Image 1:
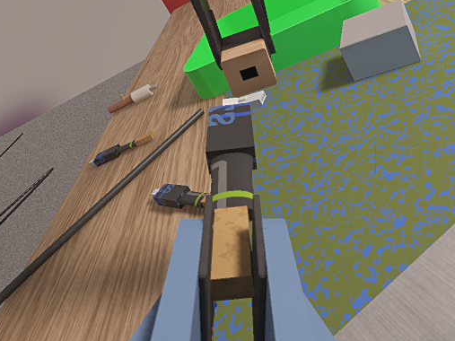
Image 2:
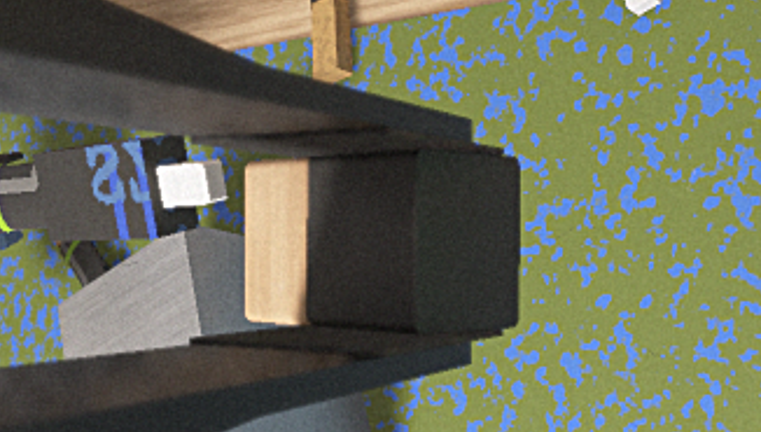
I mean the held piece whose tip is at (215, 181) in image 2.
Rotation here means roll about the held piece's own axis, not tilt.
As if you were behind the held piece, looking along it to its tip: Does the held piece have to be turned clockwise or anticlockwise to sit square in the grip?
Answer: Clockwise

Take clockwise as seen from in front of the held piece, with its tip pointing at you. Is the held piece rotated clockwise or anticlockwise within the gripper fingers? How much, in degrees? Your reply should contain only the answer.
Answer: Clockwise, 7°
